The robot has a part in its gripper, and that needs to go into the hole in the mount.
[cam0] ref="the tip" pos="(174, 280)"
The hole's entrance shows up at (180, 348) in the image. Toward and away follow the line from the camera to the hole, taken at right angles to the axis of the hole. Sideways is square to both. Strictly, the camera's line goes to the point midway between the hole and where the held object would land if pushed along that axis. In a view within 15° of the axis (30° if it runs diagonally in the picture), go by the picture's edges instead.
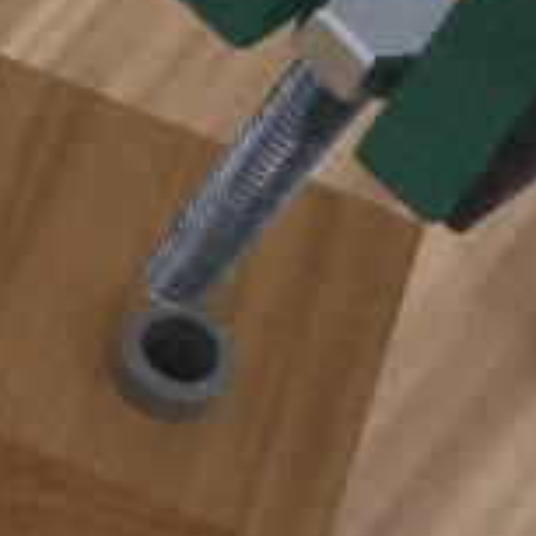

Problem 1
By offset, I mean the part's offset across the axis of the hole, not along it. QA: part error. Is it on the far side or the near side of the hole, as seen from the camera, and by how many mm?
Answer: Far side, 1.0 mm
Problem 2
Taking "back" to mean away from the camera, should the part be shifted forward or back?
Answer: forward
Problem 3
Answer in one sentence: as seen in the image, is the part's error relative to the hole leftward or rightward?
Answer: Its error is leftward.
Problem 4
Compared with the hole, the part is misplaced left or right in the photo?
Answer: Left
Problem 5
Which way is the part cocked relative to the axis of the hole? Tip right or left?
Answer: Left
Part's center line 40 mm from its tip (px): (370, 32)
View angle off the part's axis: 34°
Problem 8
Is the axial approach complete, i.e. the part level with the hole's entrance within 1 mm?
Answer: No
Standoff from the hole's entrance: 0.0066 m
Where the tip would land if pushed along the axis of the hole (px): (148, 316)
